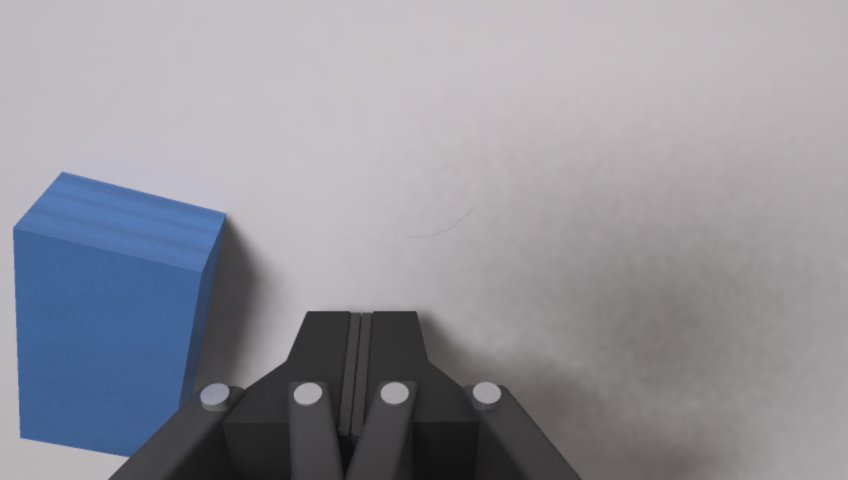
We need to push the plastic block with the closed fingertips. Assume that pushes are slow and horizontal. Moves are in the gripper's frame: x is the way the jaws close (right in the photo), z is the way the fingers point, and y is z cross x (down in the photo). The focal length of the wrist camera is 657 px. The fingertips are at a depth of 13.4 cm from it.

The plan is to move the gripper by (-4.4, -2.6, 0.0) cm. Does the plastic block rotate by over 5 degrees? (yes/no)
yes
